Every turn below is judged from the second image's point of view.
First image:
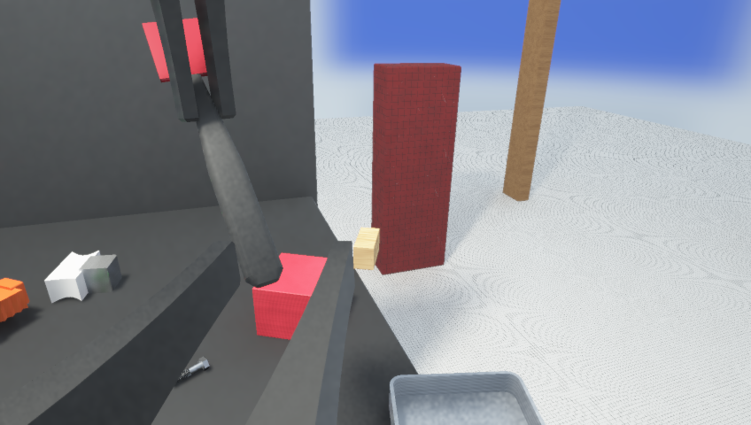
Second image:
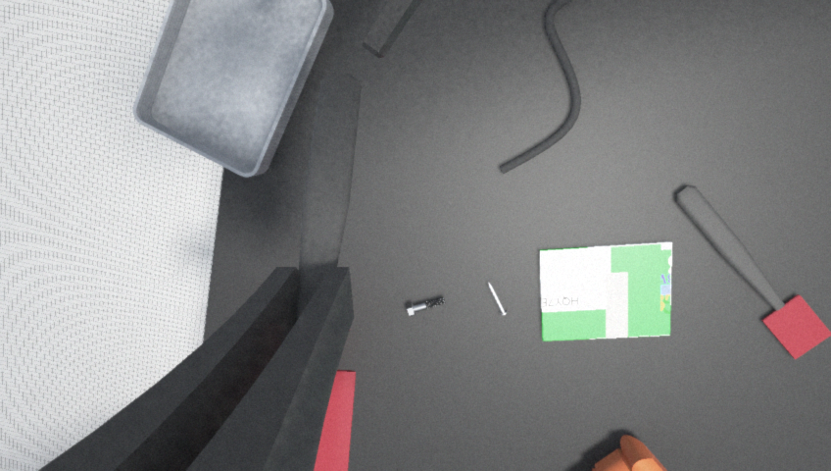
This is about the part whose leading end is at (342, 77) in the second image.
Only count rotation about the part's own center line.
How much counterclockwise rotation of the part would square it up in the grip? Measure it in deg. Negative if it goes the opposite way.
8
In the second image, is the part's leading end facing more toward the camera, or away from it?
away
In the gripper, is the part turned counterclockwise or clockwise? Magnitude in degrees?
clockwise, 8°
